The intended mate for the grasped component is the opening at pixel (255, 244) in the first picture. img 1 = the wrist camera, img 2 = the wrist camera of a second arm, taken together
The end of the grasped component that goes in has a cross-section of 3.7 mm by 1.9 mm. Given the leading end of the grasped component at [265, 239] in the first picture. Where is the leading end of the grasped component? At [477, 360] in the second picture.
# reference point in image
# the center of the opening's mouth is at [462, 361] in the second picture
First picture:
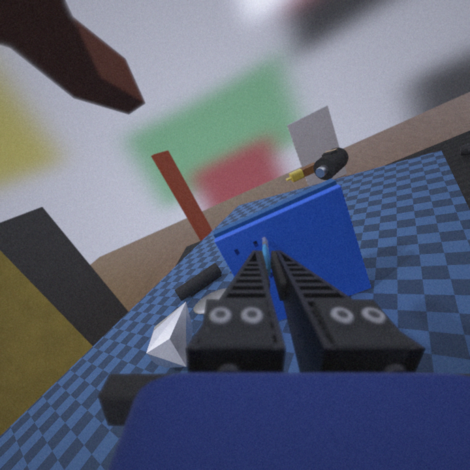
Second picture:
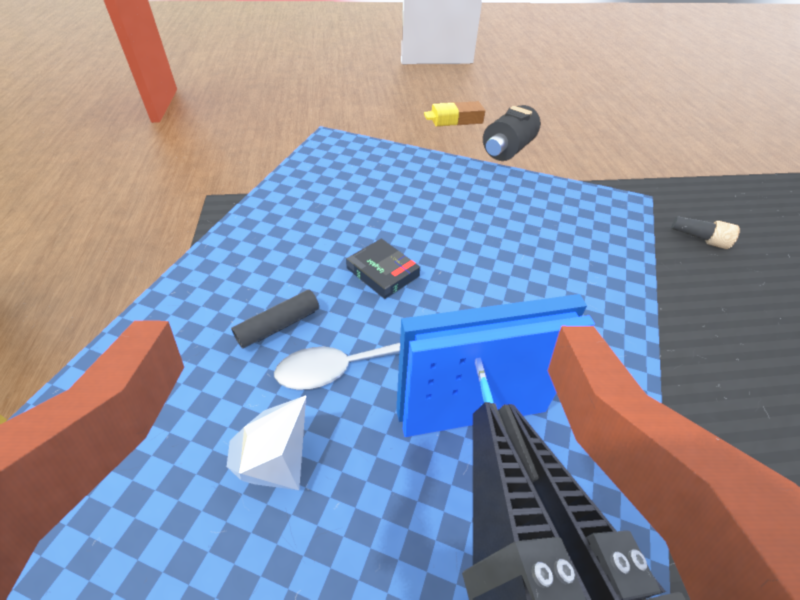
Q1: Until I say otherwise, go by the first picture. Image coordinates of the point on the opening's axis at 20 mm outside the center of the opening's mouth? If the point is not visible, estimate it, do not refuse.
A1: [259, 260]

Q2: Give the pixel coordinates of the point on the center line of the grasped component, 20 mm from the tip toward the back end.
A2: [266, 257]

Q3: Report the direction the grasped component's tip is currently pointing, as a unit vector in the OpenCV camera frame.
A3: [0.08, -0.45, 0.89]

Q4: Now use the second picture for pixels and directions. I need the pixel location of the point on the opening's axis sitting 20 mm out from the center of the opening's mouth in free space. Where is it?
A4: [477, 403]

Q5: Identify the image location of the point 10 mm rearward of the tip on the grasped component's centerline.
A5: [483, 381]

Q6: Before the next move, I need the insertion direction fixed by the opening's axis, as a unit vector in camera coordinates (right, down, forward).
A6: [-0.20, -0.72, 0.66]

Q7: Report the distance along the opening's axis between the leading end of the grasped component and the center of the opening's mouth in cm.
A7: 0.11 cm

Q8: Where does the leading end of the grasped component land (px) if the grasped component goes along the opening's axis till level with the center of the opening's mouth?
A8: [476, 357]

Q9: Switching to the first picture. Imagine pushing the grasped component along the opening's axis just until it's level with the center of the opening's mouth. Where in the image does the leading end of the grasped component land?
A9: [264, 238]

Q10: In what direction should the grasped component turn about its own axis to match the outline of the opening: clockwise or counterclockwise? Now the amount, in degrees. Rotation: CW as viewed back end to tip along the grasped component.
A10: Hard to tell from this view: somewhere between 23° clockwise and 16° counterclockwise. I'd look again from closer, or from another side.

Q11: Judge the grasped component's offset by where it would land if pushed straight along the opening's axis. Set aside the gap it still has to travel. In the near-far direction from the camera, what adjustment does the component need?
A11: Move it farther from the camera.

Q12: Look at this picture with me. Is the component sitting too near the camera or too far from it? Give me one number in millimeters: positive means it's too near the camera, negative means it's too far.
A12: +2.1 mm

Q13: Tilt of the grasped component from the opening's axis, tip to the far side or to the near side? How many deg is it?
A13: 3° to the near side

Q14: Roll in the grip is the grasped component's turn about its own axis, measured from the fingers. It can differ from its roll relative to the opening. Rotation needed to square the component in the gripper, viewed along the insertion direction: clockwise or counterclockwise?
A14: Clockwise

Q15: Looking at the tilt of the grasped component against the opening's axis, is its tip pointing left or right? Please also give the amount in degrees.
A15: 5° right

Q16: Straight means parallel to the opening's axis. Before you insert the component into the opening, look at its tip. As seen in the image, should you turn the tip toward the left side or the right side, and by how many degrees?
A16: The left side, 5 degrees

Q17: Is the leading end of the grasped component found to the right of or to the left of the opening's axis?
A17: right

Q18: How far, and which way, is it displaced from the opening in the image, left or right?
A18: 5.9 mm right
